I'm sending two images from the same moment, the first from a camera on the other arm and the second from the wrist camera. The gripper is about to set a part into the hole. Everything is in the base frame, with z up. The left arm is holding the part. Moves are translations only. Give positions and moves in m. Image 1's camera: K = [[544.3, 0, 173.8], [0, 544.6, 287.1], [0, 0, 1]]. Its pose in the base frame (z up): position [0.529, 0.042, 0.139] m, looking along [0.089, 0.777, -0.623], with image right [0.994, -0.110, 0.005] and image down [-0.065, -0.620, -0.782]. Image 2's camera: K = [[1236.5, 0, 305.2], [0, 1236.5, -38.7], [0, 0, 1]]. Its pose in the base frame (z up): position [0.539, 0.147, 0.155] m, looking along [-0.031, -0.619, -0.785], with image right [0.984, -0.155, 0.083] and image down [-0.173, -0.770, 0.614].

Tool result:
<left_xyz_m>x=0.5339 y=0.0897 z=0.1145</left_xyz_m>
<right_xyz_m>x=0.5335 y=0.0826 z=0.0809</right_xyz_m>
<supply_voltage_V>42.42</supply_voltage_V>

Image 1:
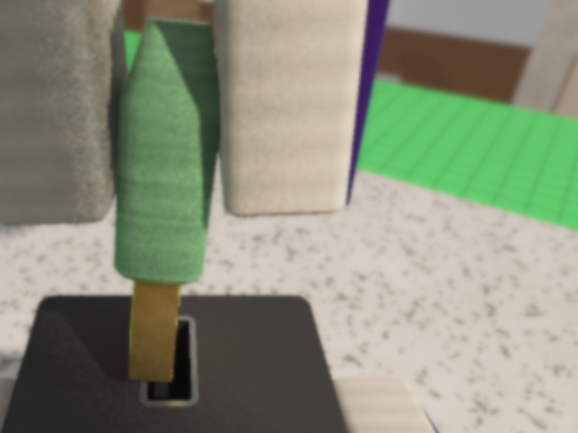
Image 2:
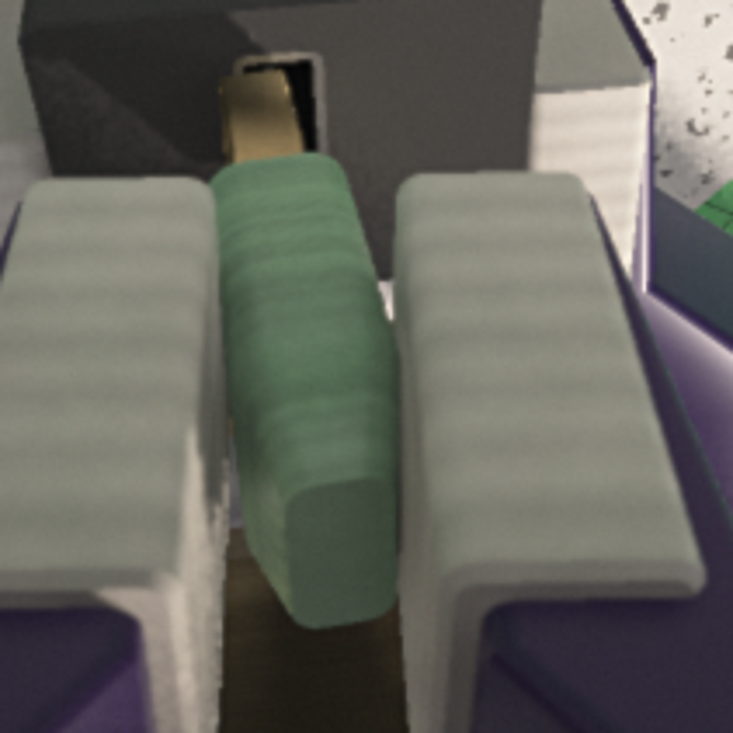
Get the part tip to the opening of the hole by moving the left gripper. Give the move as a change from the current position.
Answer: x=0.0019 y=0.0000 z=-0.0016

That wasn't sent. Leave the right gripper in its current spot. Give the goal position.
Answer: x=0.5335 y=0.0826 z=0.0809

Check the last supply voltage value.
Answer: 42.42 V
